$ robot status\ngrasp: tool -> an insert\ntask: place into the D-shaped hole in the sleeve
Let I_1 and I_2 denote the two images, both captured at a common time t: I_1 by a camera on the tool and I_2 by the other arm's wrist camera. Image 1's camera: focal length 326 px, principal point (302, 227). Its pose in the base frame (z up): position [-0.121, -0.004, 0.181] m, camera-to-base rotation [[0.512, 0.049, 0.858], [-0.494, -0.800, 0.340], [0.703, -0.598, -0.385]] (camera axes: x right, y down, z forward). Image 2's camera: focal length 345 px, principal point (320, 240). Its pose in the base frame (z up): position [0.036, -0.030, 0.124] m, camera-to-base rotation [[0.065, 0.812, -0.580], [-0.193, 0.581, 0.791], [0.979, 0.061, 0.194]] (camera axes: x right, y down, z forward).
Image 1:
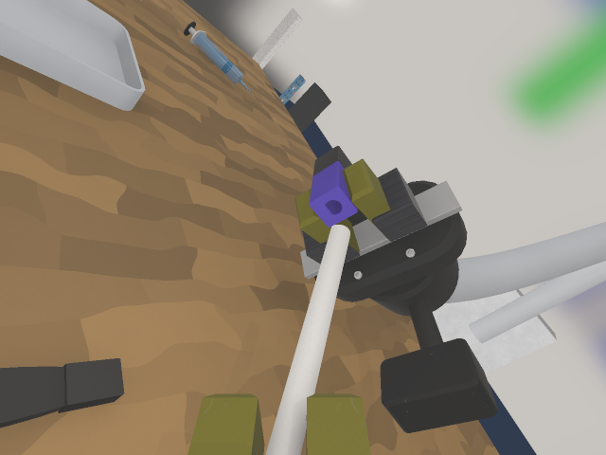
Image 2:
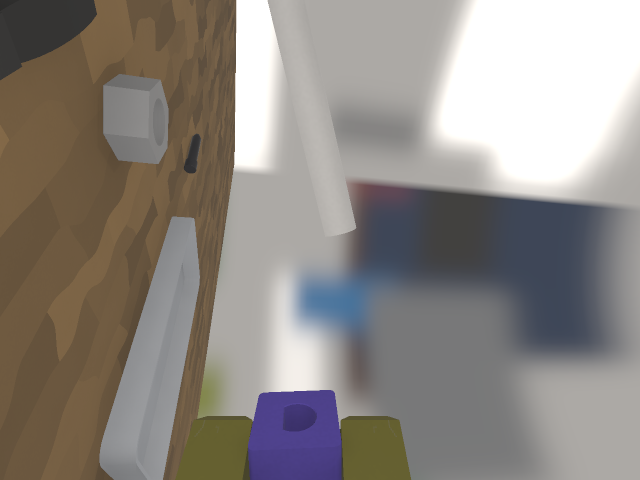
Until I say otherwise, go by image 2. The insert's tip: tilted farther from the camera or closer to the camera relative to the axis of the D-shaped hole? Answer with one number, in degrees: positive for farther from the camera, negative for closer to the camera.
1

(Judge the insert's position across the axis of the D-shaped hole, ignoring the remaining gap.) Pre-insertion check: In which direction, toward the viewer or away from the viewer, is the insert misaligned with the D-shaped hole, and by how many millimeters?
Away from the viewer, 10.2 mm

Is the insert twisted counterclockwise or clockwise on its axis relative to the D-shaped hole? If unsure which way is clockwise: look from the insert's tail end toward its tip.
Clockwise

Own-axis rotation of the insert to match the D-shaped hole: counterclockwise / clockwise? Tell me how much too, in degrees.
Counterclockwise, 19 deg

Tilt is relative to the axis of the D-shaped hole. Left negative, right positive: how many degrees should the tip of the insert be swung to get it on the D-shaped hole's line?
-13°

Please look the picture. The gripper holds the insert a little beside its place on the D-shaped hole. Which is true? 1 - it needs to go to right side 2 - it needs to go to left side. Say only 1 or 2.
2
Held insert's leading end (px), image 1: (339, 232)
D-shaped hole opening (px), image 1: (333, 207)
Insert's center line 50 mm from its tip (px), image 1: (305, 362)
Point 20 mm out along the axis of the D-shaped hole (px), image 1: (332, 232)
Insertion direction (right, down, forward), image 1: [0.09, -0.60, 0.80]
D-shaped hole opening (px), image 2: (296, 416)
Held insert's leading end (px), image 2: (338, 231)
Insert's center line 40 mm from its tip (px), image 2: (293, 40)
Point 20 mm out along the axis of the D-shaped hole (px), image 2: (293, 327)
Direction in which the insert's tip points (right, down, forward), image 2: [0.24, 0.95, 0.18]
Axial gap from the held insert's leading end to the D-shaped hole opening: 37.8 mm
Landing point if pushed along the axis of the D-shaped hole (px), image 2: (339, 386)
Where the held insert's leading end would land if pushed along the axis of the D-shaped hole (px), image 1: (339, 182)

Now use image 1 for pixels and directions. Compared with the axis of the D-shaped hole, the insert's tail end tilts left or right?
Left

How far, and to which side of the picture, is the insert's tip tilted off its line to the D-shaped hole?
10° to the right
